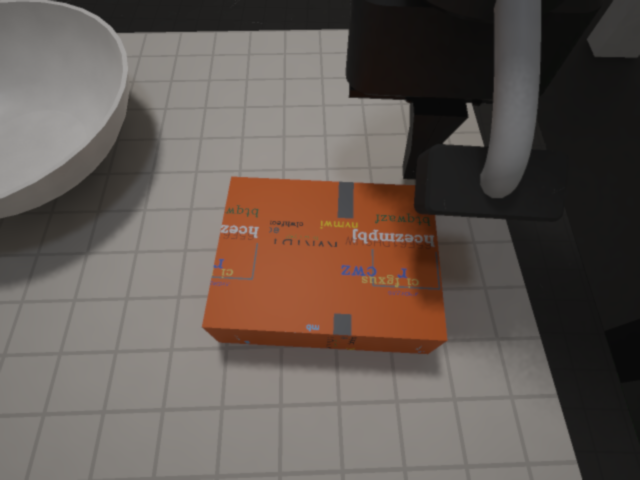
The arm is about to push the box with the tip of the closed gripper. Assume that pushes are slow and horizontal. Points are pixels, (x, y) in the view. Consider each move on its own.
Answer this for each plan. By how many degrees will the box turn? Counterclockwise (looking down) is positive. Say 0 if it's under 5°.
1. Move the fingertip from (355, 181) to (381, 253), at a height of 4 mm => -25
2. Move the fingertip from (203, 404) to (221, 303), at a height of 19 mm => -14
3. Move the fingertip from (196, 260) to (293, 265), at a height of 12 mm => 0
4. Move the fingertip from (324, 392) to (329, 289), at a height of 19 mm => 0
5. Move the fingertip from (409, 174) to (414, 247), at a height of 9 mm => -21
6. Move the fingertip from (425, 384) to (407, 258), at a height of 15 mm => 35
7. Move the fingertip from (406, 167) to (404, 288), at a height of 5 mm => -36
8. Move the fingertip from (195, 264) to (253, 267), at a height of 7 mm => 0
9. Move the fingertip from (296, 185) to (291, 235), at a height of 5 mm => 12
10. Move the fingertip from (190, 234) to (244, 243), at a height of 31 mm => 0
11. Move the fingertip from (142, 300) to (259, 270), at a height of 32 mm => 0
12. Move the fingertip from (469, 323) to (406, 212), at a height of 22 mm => 17
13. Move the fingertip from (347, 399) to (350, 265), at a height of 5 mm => 14
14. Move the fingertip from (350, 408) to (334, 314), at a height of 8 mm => 0
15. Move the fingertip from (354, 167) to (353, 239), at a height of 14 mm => -8
